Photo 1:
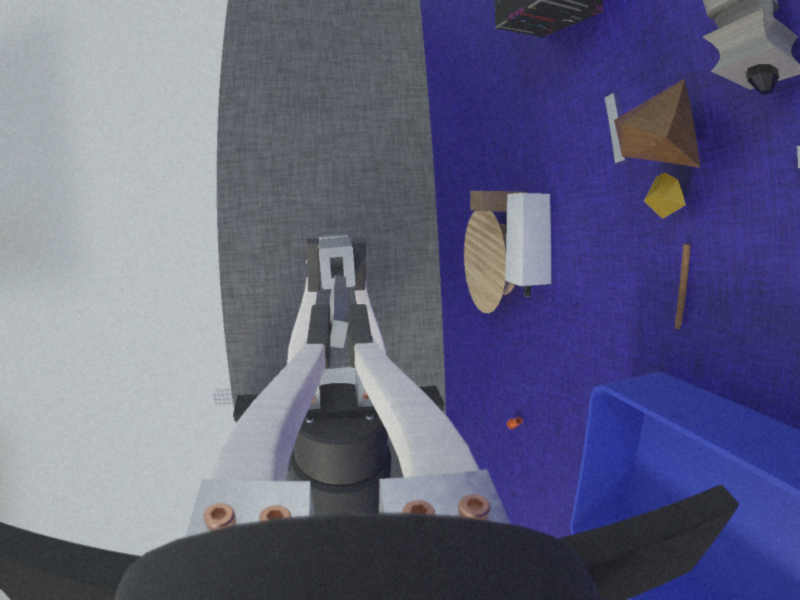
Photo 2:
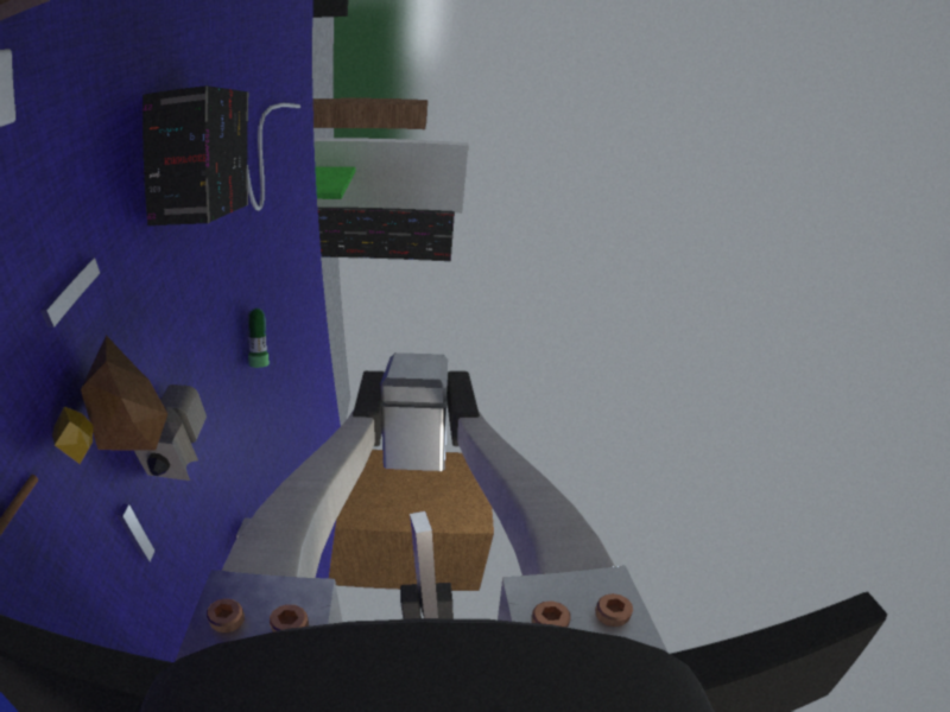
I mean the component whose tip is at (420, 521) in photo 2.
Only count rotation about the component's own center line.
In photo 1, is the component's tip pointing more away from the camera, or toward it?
Away
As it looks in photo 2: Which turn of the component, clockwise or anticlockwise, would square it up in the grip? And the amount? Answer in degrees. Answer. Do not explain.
Clockwise, 11.5°
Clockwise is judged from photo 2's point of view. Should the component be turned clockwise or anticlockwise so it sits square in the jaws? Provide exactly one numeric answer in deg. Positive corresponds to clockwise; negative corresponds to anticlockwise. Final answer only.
11.5
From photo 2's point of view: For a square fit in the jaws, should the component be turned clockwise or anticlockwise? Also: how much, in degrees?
Clockwise, 11.5°
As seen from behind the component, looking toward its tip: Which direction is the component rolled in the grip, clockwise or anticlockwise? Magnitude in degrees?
Clockwise, 11.5°
